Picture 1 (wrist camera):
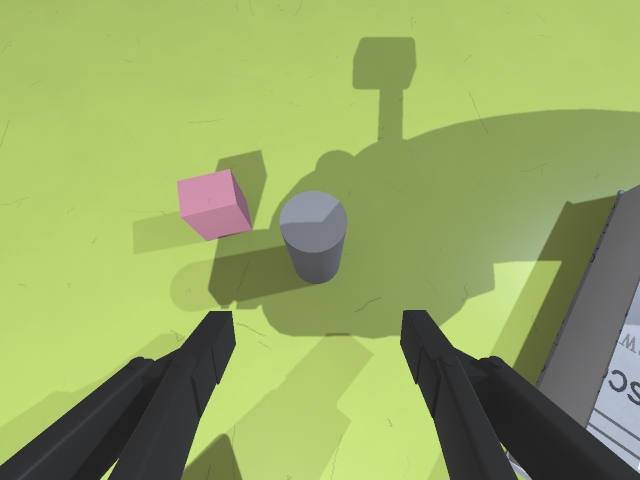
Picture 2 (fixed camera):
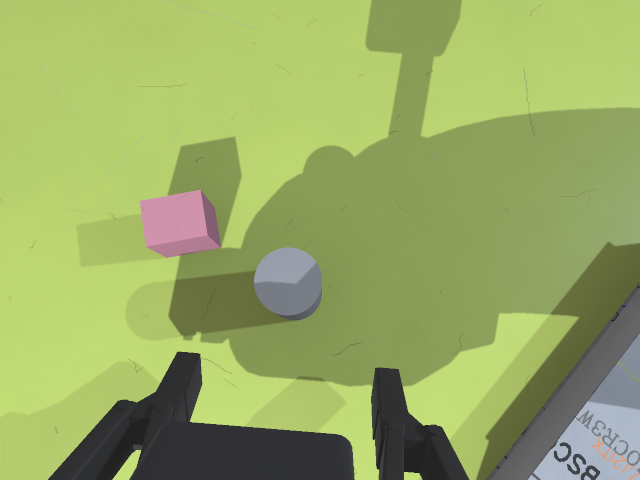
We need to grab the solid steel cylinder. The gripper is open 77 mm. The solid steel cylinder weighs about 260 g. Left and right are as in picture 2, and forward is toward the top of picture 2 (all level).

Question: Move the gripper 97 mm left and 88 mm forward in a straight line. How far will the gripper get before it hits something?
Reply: About 39 mm
